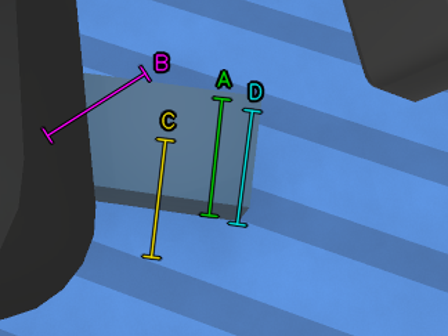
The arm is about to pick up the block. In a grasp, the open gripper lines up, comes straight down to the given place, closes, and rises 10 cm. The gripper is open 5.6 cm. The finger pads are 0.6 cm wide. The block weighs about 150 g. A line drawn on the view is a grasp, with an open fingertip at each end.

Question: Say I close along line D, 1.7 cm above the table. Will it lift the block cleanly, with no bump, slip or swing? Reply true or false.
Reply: true
